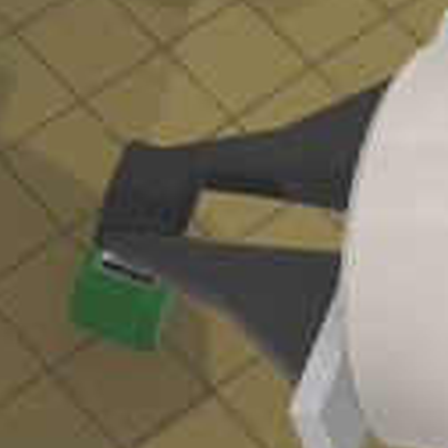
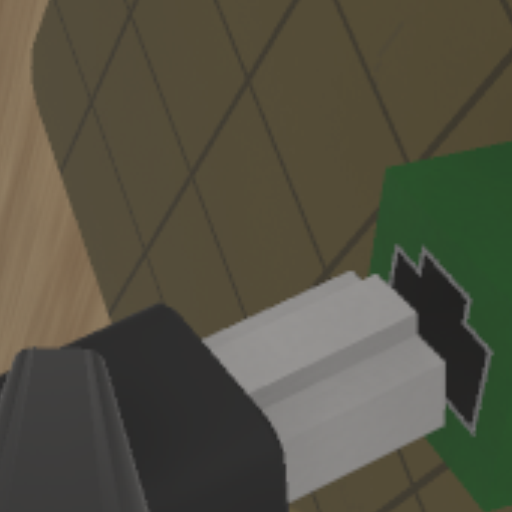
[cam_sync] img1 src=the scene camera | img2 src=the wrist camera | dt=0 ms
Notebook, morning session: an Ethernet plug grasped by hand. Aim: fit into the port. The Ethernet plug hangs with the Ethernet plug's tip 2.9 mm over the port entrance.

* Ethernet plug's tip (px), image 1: [132, 255]
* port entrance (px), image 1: [131, 262]
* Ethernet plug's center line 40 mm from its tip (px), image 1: [155, 186]
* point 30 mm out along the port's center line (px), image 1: [144, 186]
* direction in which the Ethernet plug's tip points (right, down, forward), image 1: [-0.04, 0.39, 0.92]
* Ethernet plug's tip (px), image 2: [399, 344]
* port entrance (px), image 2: [434, 337]
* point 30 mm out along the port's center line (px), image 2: [63, 430]
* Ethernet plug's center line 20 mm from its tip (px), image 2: [167, 457]
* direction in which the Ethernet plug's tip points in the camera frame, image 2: [0.89, -0.37, 0.27]
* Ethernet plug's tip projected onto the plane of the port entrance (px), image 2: [433, 336]
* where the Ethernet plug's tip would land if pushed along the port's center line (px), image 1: [131, 262]

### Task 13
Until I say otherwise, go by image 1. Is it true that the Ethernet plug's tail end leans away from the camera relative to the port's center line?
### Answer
no

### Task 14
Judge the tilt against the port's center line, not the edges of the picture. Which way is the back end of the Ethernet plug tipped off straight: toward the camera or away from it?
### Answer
The back end is tipped toward the camera.

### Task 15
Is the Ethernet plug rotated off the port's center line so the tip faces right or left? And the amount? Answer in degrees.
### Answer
left, 3°

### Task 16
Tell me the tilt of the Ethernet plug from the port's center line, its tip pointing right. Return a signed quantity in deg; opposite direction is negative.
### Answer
-3
